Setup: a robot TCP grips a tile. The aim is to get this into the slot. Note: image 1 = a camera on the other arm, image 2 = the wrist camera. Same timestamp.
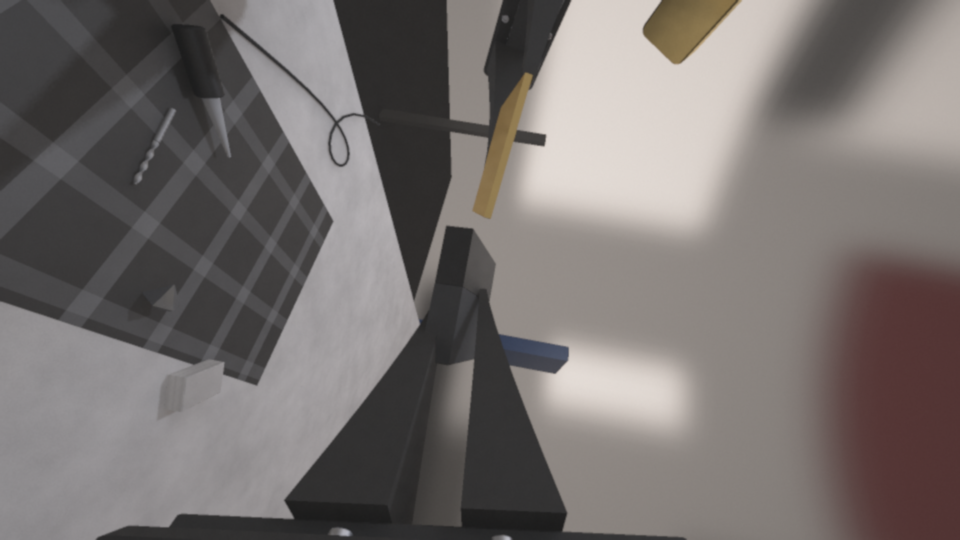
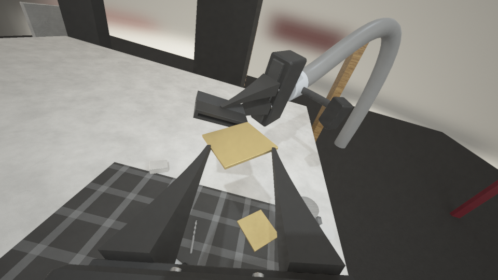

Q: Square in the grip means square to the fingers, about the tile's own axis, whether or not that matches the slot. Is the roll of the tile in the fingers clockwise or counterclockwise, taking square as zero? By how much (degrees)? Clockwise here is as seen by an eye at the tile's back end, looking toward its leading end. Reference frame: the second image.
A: Counterclockwise, 1°
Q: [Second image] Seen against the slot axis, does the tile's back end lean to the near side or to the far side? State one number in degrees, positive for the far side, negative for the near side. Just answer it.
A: -2
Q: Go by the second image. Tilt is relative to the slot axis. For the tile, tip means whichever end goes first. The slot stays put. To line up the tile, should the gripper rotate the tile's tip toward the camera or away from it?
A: Rotate the tip 2° toward the camera.
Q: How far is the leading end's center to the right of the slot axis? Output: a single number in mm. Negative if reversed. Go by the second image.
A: 4
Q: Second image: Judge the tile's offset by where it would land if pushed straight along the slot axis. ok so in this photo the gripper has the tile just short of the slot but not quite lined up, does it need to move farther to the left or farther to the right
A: farther to the left
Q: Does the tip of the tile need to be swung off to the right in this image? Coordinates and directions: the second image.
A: Yes.
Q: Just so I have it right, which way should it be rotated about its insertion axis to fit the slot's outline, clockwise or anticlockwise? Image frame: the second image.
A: Clockwise
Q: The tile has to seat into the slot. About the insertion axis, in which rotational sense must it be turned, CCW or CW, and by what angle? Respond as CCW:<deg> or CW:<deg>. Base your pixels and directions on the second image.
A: CW:22
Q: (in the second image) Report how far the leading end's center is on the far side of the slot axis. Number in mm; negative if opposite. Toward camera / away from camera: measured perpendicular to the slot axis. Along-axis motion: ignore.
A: 1
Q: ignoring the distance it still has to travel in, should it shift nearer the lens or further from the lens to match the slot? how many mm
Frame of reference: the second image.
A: nearer the lens, 1 mm
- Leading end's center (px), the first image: [479, 214]
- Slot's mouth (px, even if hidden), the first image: [475, 247]
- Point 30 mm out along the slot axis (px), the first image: [485, 193]
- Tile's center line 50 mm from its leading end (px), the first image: [507, 116]
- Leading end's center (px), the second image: [226, 128]
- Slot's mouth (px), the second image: [221, 121]
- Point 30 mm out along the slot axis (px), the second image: [223, 134]
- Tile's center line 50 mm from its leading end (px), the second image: [247, 151]
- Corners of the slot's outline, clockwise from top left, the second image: [198, 113], [244, 125], [243, 128], [197, 116]
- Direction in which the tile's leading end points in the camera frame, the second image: [-0.51, -0.49, 0.71]
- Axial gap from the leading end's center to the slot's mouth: 17 mm
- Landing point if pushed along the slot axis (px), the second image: [225, 121]
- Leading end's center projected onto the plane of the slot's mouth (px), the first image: [474, 245]
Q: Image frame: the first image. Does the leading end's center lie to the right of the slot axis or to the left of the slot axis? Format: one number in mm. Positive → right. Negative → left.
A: -1
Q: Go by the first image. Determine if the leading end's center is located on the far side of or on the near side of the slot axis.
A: Near side
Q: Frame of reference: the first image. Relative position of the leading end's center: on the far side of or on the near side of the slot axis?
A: Near side
